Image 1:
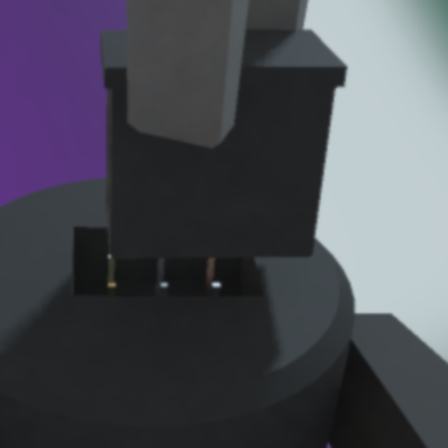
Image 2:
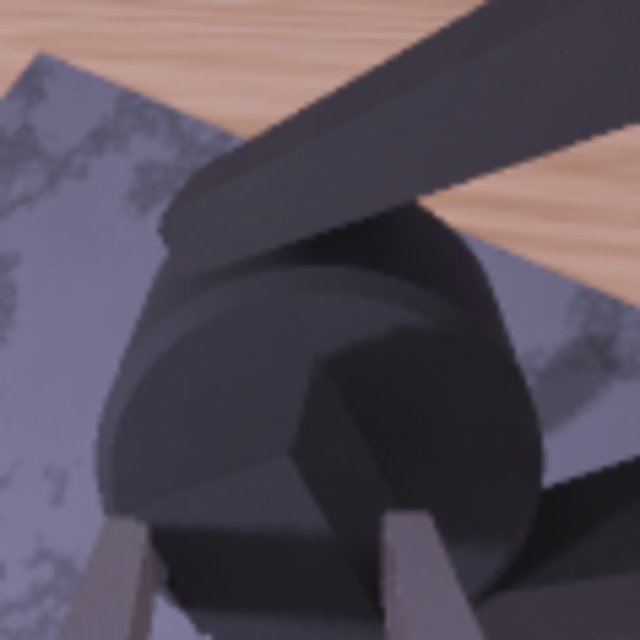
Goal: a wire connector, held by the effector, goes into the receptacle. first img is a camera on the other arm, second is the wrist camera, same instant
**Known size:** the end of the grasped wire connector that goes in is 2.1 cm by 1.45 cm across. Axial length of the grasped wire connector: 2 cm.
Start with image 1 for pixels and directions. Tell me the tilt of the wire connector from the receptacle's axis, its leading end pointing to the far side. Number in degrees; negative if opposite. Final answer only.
-6
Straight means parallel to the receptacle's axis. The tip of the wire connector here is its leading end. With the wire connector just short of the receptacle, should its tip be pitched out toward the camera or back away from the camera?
Back away from the camera
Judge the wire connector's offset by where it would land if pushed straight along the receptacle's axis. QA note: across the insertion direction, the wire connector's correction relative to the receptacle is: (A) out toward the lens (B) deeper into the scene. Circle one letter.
B
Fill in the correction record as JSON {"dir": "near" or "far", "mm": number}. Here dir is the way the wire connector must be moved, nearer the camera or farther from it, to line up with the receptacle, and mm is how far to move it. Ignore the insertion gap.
{"dir": "far", "mm": 2.2}
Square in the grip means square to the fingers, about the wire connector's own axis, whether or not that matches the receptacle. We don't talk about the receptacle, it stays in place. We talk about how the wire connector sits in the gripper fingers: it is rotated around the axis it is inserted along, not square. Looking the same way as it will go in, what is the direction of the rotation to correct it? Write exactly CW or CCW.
CW
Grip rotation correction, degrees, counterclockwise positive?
-27°
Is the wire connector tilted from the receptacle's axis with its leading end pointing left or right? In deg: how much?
Right, 1°
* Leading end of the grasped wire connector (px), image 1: (202, 229)
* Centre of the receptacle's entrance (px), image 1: (163, 259)
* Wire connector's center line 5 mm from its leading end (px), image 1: (205, 187)
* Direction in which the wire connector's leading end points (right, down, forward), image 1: [0.00, 0.86, 0.51]
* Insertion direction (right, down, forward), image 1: [0.00, 0.80, 0.60]
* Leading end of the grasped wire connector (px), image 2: (297, 461)
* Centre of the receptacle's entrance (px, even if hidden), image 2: (292, 473)
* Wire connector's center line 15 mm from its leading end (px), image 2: (277, 551)
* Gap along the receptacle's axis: 5.6 mm
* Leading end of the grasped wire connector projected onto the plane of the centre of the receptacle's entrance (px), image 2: (299, 434)
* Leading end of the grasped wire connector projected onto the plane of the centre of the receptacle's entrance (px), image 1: (199, 272)
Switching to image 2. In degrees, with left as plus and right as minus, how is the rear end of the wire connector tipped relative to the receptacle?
+6°
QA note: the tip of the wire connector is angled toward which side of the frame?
Right
